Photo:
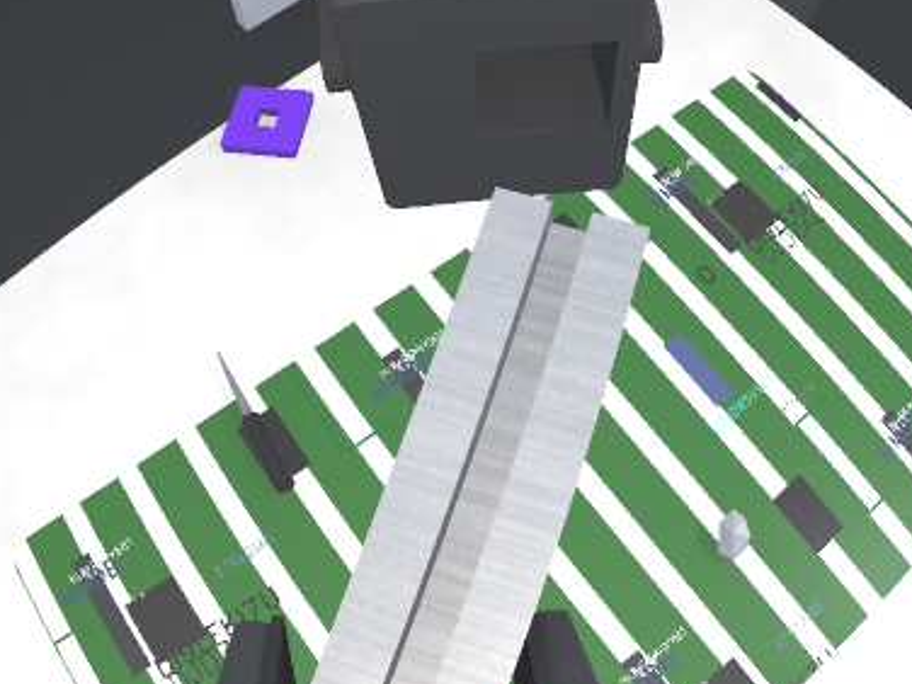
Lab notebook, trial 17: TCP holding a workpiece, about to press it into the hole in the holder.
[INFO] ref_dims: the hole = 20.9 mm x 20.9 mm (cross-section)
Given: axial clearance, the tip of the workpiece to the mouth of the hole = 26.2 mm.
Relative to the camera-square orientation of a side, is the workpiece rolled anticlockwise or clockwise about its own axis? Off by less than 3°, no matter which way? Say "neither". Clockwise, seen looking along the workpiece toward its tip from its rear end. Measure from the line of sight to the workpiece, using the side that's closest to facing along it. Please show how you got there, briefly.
Across its tip, its midline runs from (499, 223) to (640, 262)
Square to the camera, that would run from (499, 220) to (639, 265)
So it's rolled about 5° anticlockwise
=> Anticlockwise
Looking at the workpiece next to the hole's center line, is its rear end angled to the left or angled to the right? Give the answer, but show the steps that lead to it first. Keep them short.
Tip at (569, 242)
50 mm back along its center line: (447, 606)
If it were straight, that would be at (614, 624)
The difference has a component of 166.4 px to the left
At about 8.51 px/mm, that's 166.4 / 8.51 = 19.6 mm
Its rear end leans asin(19.6 / 50) = 23° that way, so its tip points to the right
=> Left
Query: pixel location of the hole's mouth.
(545, 93)
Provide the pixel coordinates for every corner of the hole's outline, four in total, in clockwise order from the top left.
(472, 53), (618, 41), (608, 128), (481, 139)
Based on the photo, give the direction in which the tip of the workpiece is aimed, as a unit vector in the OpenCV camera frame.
[0.34, -0.88, 0.33]
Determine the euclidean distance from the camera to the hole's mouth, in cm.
12.3 cm
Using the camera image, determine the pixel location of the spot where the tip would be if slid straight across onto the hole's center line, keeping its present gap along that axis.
(569, 242)
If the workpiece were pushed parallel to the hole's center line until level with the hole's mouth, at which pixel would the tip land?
(545, 92)
